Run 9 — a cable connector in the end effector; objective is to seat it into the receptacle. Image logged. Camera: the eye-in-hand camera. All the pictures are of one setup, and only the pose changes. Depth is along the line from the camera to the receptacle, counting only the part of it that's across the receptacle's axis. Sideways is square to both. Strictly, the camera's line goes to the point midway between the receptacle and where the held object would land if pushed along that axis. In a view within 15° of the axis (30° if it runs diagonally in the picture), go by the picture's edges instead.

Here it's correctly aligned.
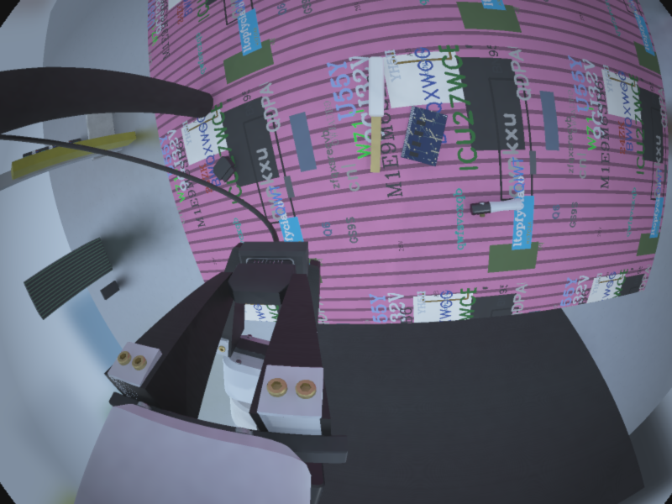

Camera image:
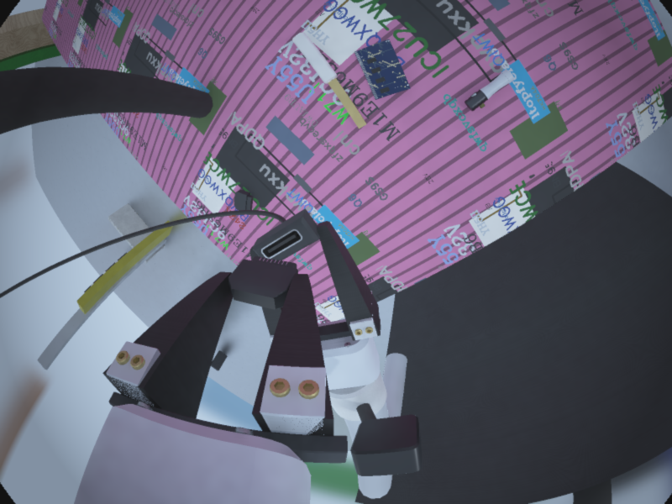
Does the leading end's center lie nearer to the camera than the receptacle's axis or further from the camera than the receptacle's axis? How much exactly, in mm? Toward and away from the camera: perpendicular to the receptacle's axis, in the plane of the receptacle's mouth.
Further, 5.2 mm

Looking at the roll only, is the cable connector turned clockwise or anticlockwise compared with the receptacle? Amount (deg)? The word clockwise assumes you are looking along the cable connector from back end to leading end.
Clockwise, 35.9°

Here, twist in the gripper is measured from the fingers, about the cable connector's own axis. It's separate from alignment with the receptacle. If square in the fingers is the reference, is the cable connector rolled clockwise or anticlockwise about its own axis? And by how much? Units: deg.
Clockwise, 3.2°

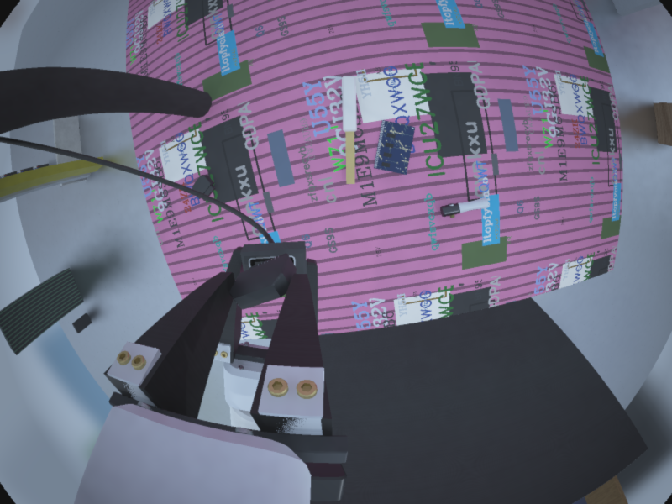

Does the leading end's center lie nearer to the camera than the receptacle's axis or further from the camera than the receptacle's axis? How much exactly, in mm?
Nearer, 3.2 mm

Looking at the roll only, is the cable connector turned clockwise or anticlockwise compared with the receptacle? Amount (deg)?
Anticlockwise, 23.3°

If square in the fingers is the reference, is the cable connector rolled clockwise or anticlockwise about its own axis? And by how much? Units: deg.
Anticlockwise, 23.3°

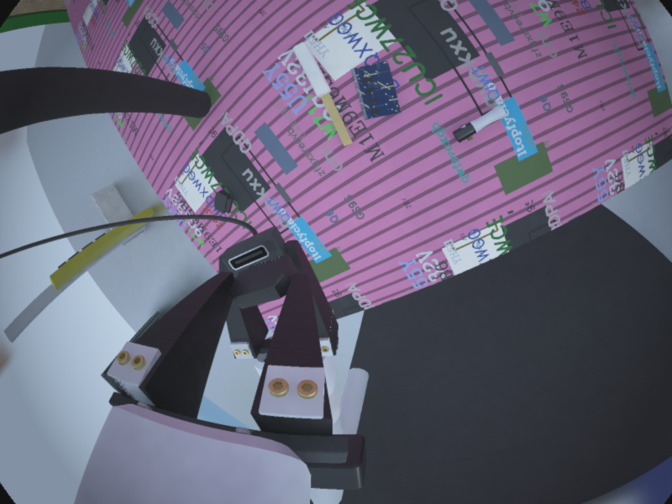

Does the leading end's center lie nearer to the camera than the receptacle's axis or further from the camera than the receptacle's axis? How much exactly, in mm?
Nearer, 10.6 mm

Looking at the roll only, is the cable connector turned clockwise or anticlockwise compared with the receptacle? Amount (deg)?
Clockwise, 4.1°

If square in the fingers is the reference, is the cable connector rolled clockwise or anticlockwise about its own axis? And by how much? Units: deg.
Anticlockwise, 20.1°

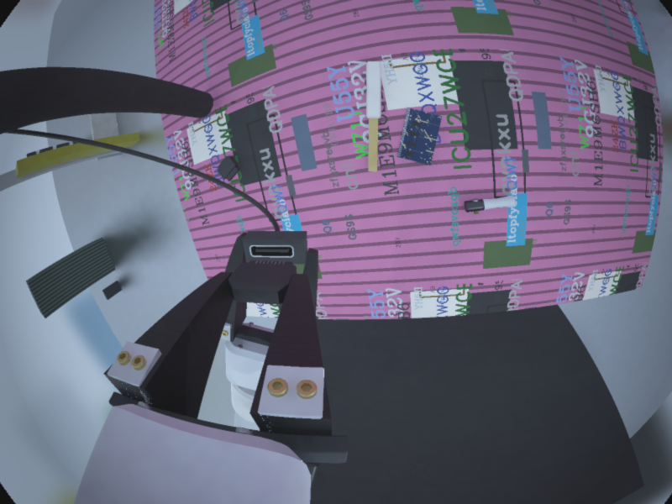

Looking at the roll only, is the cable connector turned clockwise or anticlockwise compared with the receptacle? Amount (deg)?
0.0°

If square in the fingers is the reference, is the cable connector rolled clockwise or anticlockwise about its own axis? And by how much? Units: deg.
Clockwise, 0.1°

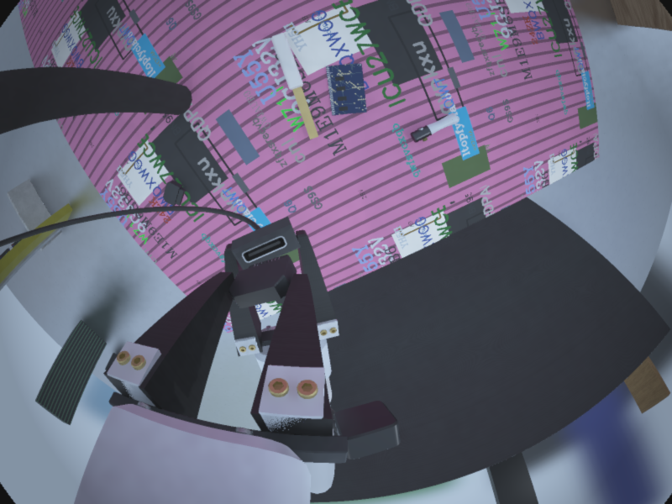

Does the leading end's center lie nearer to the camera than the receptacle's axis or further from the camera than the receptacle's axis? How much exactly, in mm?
Further, 3.0 mm

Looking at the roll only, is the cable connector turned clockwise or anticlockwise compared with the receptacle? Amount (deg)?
Anticlockwise, 1.8°

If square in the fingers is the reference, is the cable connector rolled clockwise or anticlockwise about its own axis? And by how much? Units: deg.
Anticlockwise, 18.7°

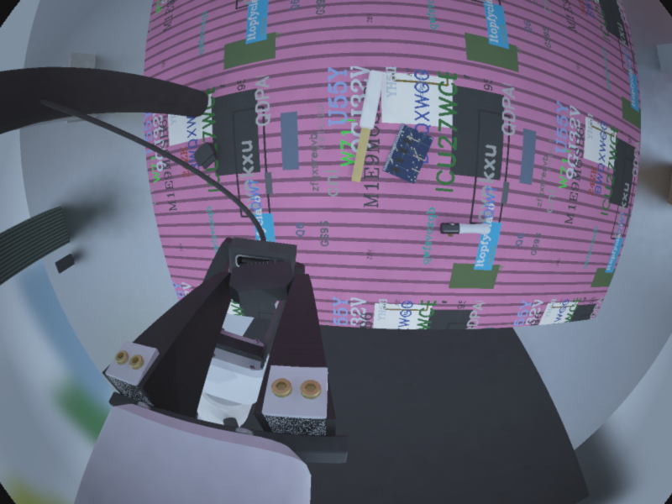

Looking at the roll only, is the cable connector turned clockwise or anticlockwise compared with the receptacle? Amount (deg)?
Anticlockwise, 9.4°

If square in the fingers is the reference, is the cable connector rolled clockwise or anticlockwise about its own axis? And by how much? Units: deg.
Clockwise, 0.3°

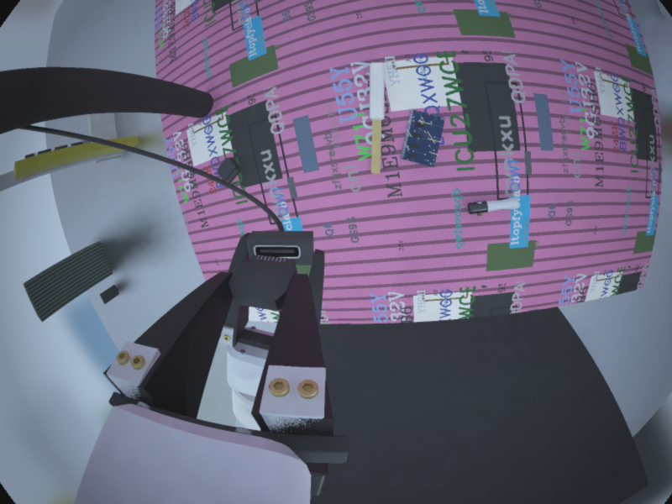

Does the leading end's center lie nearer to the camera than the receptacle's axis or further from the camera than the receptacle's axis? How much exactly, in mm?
Nearer, 0.1 mm

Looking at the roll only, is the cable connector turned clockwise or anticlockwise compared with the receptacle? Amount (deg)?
Anticlockwise, 0.2°

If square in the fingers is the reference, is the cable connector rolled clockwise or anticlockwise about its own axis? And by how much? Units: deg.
Anticlockwise, 1.0°
